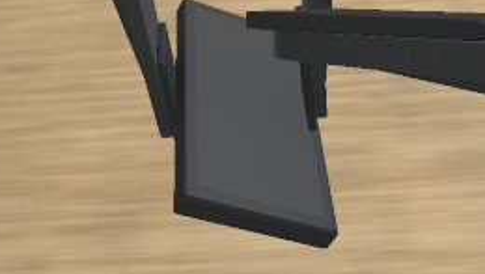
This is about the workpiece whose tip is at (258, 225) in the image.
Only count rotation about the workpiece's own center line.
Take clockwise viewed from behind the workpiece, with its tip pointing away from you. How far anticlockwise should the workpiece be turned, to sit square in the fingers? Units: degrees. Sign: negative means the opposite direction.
-31.0
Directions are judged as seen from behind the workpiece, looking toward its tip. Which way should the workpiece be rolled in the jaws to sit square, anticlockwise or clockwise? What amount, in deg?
clockwise, 31.0°
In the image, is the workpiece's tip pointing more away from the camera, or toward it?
toward
